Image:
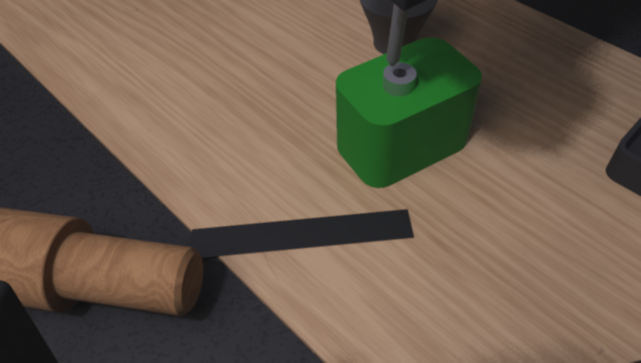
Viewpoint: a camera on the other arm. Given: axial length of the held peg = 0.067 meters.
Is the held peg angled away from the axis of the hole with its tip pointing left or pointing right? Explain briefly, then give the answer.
Tip at (392, 64)
20 mm back along its center line: (398, 26)
If it were straight, that would be at (395, 24)
The difference has a component of 3.0 px right
At about 2.56 px/mm, that's 3.0 / 2.56 = 1.2 mm
Its back end leans asin(1.2 / 20) = 3° that way, so its tip points left
Final answer: Left

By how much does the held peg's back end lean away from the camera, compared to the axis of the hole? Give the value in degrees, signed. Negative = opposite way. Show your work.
Tip at (392, 64)
20 mm back along its center line: (398, 26)
If it were straight, that would be at (395, 24)
The difference has a component of 1.9 px closer to the camera
At about 1.54 px/mm, that's 1.9 / 1.54 = 1.2 mm
Its back end leans asin(1.2 / 20) = 3° that way, so its tip points farther from the camera
Final answer: -3

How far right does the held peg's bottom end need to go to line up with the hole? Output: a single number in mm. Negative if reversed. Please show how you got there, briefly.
Tip at (392, 64), hole at (400, 73)
Gap along the axis ≈ 6.9 mm
Pushed straight in, it lands at (391, 77)
Its miss has a component of 8.4 px left
Scale that way ≈ 2.33 px/mm
Offset = 8.4 / 2.33 = 3.6 mm
Final answer: 3.6

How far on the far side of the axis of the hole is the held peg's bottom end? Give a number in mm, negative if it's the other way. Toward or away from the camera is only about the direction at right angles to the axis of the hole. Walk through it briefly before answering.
Tip at (392, 64), hole at (400, 73)
Gap along the axis ≈ 6.9 mm
Pushed straight in, it lands at (391, 77)
Its miss has a component of 4.7 px closer to the camera
Scale that way ≈ 1.53 px/mm
Offset = 4.7 / 1.53 = 3.1 mm
Final answer: -3.1
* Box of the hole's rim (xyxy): [393, 68, 407, 77]
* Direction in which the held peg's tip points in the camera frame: [-0.01, 0.57, 0.82]
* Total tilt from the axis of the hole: 5 degrees
